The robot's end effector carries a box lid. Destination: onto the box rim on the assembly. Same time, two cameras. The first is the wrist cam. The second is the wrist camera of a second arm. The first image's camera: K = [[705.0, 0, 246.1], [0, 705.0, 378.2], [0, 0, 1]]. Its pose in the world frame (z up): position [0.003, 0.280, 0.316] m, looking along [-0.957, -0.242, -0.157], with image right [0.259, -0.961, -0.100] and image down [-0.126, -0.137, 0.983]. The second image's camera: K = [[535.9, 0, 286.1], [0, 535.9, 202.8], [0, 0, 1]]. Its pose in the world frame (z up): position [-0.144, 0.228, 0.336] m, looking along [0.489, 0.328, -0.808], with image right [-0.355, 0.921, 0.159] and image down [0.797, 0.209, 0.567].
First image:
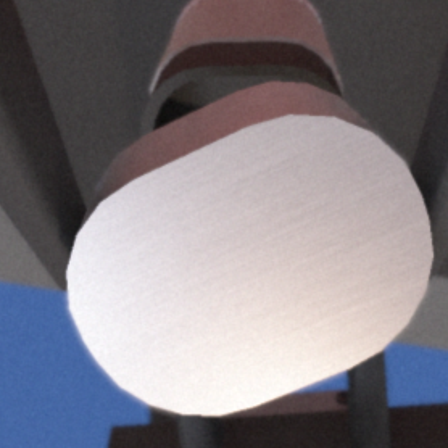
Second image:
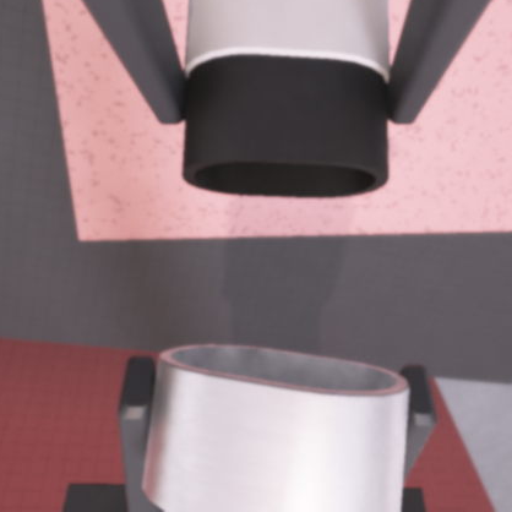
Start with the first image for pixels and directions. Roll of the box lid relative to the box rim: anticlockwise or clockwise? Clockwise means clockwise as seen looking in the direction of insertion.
Anticlockwise
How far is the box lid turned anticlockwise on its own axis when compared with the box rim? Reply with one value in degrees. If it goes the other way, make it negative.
22.4
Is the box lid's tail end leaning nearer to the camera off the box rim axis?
Yes
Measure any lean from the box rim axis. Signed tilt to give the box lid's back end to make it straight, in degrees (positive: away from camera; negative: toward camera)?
+5.5°
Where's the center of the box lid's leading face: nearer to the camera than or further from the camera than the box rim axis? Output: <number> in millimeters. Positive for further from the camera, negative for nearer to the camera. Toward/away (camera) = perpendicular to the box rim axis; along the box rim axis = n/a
-1
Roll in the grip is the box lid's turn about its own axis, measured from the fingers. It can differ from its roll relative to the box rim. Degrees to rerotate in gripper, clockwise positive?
+22.5°
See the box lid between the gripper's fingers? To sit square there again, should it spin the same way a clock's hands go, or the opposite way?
It should spin the same way as a clock's hands, by 22.5°.
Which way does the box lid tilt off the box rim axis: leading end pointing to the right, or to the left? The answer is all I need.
Left
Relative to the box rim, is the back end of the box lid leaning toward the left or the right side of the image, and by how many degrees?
Toward the right side, 4.1 degrees
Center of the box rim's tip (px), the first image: (245, 147)
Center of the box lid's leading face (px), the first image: (240, 222)
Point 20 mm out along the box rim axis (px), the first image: (243, 196)
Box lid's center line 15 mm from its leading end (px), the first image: (248, 268)
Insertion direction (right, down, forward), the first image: [0.01, -0.60, 0.80]
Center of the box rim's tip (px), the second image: (285, 181)
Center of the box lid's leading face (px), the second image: (283, 365)
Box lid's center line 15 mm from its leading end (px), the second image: (273, 465)
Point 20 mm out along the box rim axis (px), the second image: (283, 302)
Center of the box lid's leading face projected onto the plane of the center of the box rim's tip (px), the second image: (286, 182)
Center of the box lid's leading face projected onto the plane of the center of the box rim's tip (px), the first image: (244, 144)
